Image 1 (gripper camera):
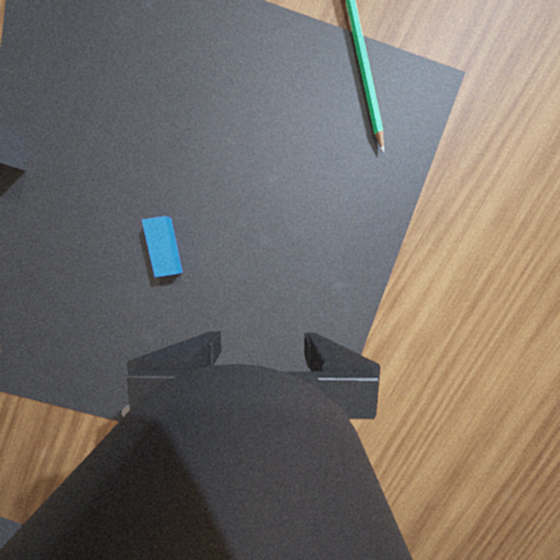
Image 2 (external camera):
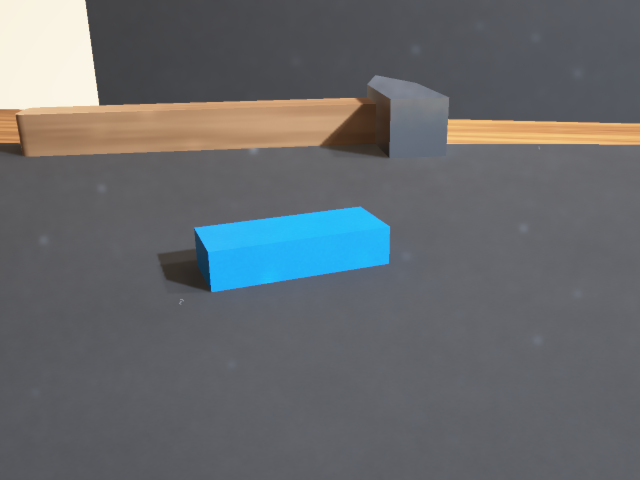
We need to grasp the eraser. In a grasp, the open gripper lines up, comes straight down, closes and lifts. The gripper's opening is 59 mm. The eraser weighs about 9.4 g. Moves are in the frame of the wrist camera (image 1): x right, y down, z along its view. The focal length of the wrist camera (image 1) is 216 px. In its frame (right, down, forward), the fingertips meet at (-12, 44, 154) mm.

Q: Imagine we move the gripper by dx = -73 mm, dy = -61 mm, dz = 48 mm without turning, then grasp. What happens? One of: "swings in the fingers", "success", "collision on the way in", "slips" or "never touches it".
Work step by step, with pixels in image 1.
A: Open fingertips: (157, 261) and (220, 262)
Their height above the table: 5 mm
Way in: a finger hits the eraser at (153, 269).
Answer: collision on the way in

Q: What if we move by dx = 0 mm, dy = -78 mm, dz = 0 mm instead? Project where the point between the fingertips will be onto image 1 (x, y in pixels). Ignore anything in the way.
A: (262, 232)

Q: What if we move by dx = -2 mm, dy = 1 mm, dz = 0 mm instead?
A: (260, 343)

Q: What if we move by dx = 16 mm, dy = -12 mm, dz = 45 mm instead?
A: (283, 314)

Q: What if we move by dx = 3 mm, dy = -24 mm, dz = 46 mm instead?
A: (269, 301)
